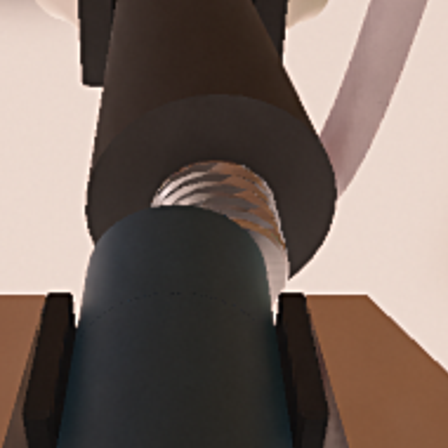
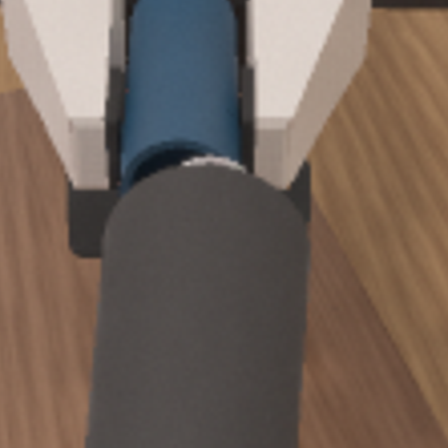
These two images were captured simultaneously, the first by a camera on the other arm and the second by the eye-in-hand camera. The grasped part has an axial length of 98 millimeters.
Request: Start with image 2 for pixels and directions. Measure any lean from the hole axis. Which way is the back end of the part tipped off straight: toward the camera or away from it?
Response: The back end is tipped away from the camera.
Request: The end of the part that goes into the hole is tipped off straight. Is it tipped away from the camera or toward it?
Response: toward
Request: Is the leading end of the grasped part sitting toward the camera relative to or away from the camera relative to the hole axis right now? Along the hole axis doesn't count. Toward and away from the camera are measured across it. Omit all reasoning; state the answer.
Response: toward
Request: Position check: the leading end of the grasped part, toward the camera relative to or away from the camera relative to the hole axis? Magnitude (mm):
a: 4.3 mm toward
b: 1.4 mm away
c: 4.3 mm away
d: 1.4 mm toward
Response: d
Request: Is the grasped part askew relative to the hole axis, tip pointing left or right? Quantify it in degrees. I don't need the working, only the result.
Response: right, 3°
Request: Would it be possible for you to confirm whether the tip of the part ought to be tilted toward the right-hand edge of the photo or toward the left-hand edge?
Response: It ought to be tilted toward the left-hand edge.
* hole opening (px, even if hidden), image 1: (176, 282)
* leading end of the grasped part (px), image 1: (221, 278)
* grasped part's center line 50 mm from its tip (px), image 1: (192, 86)
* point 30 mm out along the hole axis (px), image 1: (178, 152)
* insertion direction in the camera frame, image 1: [-0.01, 0.62, -0.79]
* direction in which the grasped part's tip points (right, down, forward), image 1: [0.05, 0.64, -0.76]
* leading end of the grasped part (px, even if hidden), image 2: (211, 197)
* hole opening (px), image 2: (180, 195)
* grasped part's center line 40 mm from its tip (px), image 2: (196, 381)
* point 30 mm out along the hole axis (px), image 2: (178, 321)
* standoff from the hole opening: 2.4 mm
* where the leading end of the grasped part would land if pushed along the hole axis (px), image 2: (211, 187)
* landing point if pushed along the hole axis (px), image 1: (222, 292)
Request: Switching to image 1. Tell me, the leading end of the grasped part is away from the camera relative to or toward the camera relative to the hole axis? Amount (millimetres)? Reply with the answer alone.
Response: away, 1.6 mm
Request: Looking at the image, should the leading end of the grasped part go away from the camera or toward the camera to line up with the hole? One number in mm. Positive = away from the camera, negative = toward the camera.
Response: -1.6
